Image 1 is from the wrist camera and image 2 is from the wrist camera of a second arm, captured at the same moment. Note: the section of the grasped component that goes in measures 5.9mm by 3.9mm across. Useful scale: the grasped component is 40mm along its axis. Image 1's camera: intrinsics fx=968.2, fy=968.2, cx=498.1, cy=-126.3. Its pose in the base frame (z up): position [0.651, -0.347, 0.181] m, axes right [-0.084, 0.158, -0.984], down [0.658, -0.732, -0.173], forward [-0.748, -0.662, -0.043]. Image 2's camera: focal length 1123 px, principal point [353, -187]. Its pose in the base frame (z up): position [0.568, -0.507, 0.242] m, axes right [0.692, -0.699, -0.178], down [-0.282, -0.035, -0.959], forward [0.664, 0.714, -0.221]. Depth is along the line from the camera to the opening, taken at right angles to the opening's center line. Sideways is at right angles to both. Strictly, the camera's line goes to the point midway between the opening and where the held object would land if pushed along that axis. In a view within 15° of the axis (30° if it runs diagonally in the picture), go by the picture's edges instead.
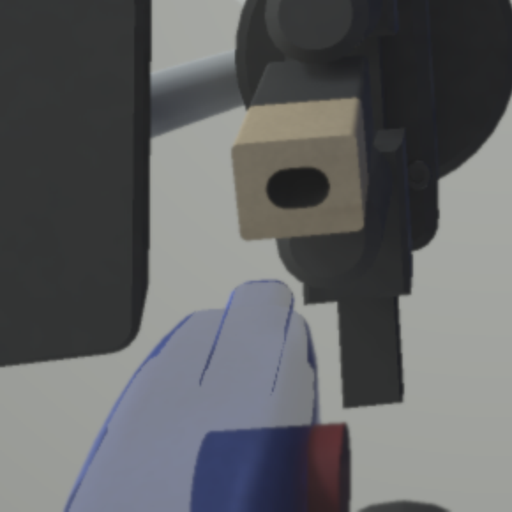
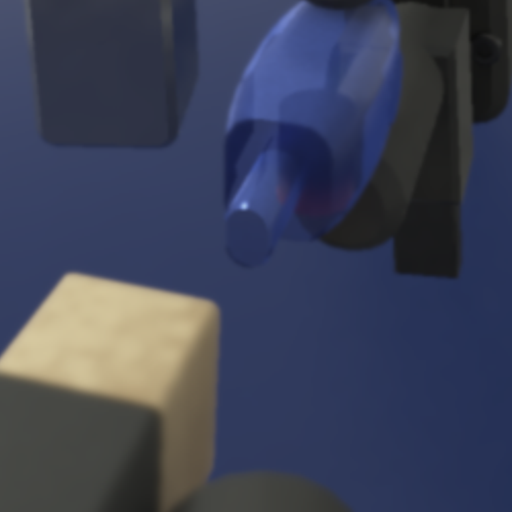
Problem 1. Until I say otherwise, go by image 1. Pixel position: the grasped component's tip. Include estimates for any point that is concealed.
[263, 297]
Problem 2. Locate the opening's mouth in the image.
[298, 188]
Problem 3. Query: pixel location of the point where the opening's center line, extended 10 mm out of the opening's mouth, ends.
[285, 238]
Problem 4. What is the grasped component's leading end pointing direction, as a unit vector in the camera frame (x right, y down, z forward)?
[-0.06, -0.17, 0.98]
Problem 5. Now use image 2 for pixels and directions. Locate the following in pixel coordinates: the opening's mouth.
[138, 373]
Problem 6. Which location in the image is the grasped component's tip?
[246, 238]
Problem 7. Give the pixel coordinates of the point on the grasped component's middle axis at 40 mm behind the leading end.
[355, 36]
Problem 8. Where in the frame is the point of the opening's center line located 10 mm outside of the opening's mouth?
[190, 285]
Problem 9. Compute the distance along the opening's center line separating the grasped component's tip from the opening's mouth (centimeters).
1.5 cm
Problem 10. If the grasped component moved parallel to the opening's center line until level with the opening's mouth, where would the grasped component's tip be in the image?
[177, 361]
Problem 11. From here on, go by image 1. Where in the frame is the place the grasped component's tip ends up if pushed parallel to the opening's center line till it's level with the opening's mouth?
[285, 213]
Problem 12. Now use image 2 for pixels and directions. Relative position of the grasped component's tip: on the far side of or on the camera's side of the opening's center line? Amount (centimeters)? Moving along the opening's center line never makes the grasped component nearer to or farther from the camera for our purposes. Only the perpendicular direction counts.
camera's side, 0.3 cm
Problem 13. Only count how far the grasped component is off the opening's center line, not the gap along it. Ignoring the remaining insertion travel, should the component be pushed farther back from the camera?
Yes.
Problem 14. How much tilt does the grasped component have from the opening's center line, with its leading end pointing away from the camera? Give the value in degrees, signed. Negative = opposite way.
1
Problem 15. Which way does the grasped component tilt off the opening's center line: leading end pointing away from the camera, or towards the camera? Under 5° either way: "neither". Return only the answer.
neither
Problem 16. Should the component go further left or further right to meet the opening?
left
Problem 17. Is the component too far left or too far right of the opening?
right
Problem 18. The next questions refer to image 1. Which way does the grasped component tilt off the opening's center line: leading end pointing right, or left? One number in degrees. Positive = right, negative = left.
1
